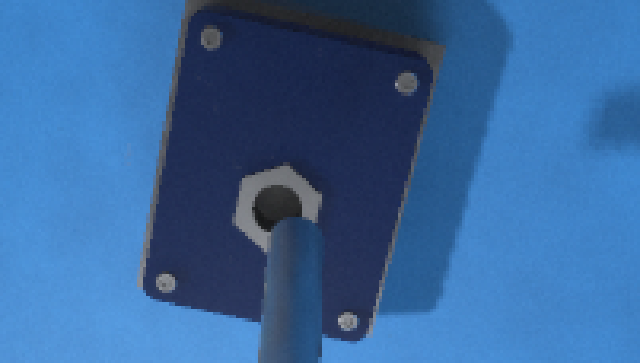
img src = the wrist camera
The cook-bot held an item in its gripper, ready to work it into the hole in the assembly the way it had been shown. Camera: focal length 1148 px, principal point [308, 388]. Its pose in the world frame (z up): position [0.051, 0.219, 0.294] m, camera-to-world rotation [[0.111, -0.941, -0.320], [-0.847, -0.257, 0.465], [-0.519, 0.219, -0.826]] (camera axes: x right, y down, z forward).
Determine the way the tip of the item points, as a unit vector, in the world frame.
[0.29, 0.51, -0.81]
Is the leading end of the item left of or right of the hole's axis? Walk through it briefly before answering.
Tip at [296, 240], hole at [277, 209]
Gap along the axis ≈ 30.1 mm
Pushed straight in, it lands at [298, 205]
Its miss has a component of 21.1 px right
Scale that way ≈ 4.38 px/mm
Offset = 21.1 / 4.38 = 4.8 mm
=> right
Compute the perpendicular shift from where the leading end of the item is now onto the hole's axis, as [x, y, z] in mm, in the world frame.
[-1.6, 4.0, 2.4]
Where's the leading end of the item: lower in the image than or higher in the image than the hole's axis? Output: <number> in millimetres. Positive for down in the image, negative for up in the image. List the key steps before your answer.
Tip at [296, 240], hole at [277, 209]
Gap along the axis ≈ 30.1 mm
Pushed straight in, it lands at [298, 205]
Its miss has a component of 4.5 px up in the image
Scale that way ≈ 4.31 px/mm
Offset = 4.5 / 4.31 = 1.0 mm
=> -1.0
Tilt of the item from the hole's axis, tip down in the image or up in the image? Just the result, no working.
up
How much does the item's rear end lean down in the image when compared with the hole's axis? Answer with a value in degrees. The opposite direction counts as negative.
+13
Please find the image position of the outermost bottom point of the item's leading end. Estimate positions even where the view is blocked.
[296, 263]
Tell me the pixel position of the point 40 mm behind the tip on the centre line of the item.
[289, 348]
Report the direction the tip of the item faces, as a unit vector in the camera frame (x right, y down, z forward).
[0.02, -0.58, 0.81]
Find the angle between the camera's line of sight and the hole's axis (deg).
14 deg
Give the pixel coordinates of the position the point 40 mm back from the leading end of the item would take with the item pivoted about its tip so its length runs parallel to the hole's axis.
[291, 301]
